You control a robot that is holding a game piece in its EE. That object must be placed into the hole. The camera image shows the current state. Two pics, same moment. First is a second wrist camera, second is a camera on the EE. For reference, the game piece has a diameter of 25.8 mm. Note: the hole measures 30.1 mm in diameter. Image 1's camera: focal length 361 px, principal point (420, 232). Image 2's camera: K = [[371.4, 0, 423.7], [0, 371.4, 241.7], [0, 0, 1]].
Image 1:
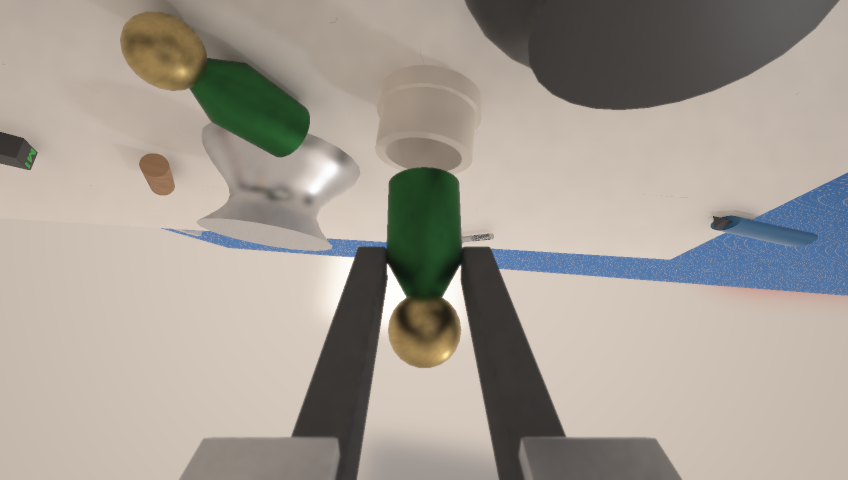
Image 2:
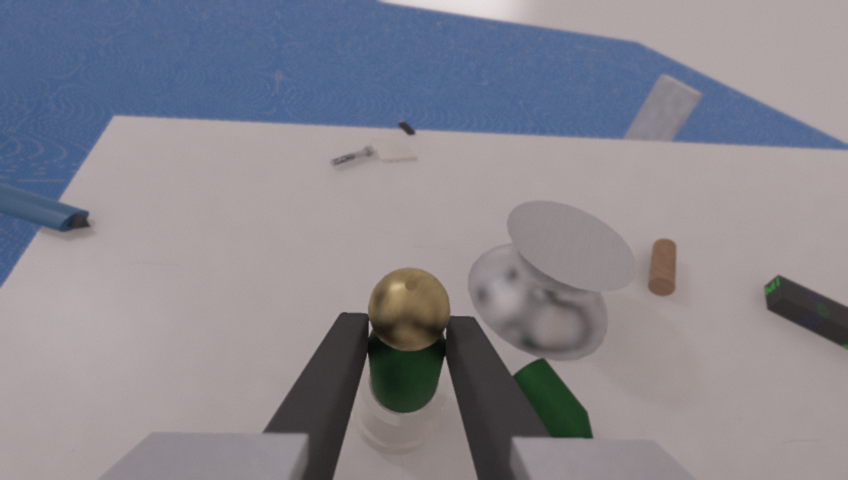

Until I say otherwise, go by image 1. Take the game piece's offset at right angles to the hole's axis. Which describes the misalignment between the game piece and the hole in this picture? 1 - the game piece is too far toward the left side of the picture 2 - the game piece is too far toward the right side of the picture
2
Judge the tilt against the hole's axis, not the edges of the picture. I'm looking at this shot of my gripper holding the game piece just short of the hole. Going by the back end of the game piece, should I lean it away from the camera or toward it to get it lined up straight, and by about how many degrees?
Away from the camera, 7°
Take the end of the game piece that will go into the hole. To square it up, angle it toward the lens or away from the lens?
Toward the lens
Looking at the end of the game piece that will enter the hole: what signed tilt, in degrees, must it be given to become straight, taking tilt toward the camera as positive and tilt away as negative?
7°
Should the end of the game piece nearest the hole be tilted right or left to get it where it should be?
right
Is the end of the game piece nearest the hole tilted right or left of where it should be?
left
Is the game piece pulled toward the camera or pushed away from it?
pulled
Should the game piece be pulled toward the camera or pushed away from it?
pushed
